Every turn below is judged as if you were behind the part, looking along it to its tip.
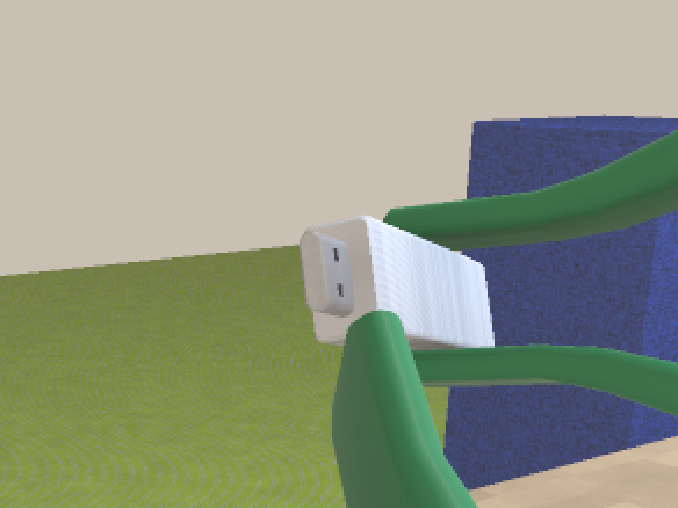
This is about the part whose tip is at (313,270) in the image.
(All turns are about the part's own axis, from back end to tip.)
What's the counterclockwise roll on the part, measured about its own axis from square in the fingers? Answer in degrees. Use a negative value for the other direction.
-6
